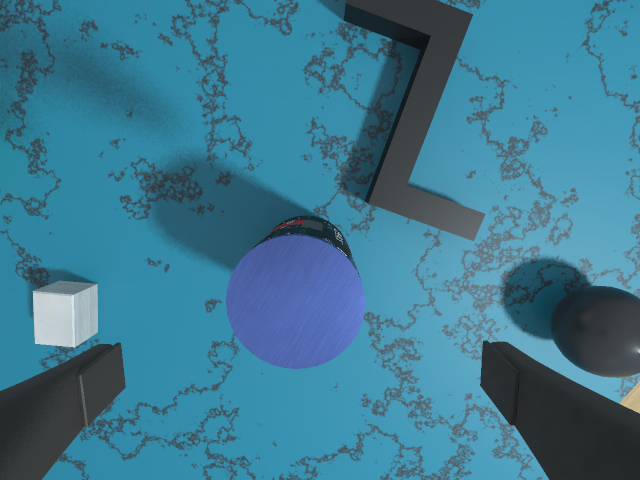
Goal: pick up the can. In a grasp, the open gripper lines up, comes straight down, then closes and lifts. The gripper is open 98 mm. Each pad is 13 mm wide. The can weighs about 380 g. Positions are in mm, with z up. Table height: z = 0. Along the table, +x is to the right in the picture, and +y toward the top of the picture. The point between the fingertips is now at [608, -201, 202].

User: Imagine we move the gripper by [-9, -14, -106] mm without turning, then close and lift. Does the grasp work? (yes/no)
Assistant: yes
